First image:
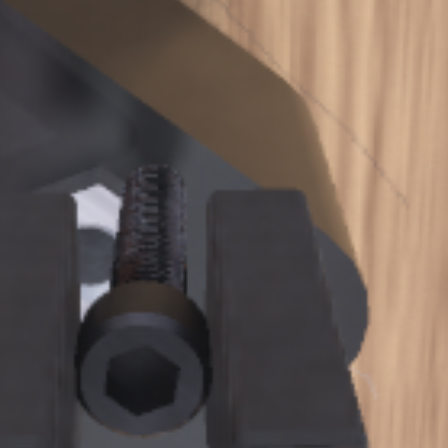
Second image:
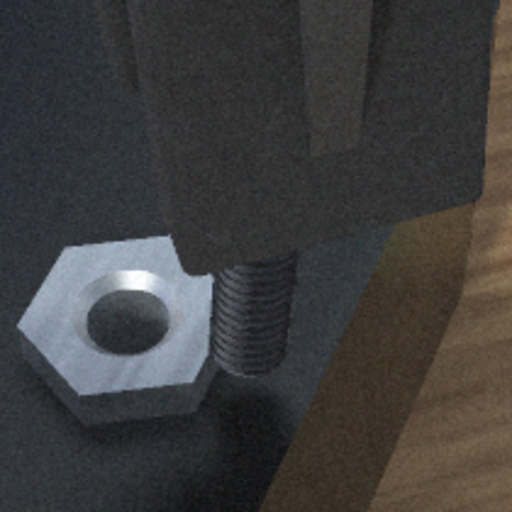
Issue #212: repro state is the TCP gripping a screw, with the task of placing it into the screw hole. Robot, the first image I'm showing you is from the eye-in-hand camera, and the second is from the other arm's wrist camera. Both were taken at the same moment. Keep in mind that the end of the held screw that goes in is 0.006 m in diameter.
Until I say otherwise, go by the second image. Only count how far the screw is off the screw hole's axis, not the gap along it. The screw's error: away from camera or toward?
Toward the camera.

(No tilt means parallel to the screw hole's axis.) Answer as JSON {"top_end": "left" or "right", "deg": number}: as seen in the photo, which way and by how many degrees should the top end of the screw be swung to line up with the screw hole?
{"top_end": "left", "deg": 5}

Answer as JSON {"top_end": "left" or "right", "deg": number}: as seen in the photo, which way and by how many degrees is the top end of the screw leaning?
{"top_end": "right", "deg": 5}
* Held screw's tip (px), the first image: (154, 192)
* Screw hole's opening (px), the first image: (88, 262)
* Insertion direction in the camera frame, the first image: [-0.01, -0.35, 0.94]
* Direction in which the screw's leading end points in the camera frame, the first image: [0.02, -0.26, 0.97]
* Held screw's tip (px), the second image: (247, 349)
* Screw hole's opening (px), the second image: (127, 312)
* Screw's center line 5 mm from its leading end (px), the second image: (252, 304)
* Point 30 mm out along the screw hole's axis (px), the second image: (93, 12)
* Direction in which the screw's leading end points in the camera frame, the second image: [-0.06, 0.64, 0.77]
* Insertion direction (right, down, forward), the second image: [0.02, 0.60, 0.80]
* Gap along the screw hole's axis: 0 mm
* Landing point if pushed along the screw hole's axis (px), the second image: (247, 352)
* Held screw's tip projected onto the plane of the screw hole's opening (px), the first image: (155, 190)

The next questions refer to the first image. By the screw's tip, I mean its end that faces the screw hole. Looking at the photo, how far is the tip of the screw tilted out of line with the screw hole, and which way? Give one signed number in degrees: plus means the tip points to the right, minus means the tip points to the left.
2°
